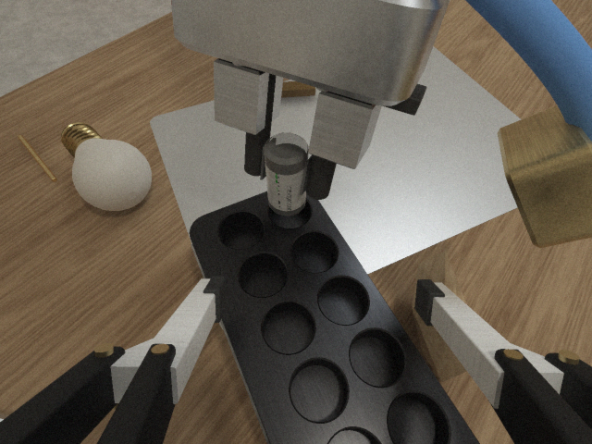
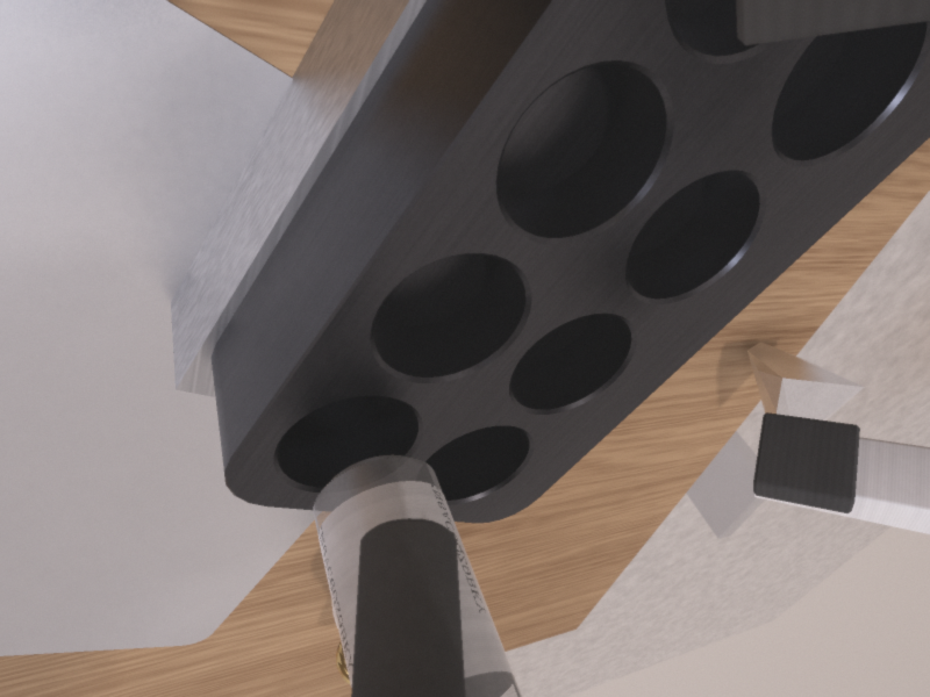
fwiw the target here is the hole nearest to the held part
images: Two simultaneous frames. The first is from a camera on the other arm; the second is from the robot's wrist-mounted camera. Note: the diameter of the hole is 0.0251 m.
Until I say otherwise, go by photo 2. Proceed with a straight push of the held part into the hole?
No. Shift the held part 0.2 cm left. Then push it straight in.
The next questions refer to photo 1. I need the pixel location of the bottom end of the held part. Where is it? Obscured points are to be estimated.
[287, 202]
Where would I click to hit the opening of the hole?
[289, 209]
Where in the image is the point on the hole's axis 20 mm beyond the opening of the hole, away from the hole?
[289, 188]
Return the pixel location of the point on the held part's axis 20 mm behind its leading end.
[286, 179]
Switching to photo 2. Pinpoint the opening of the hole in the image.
[351, 447]
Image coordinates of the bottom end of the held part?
[373, 486]
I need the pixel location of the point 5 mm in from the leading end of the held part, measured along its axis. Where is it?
[381, 511]
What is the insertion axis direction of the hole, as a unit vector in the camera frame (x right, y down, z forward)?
[-0.35, -0.68, 0.65]
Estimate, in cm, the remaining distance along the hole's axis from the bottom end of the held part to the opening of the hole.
0.8 cm
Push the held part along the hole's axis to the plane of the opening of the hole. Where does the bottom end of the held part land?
[361, 448]
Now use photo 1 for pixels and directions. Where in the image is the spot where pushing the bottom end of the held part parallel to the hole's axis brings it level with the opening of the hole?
[287, 211]
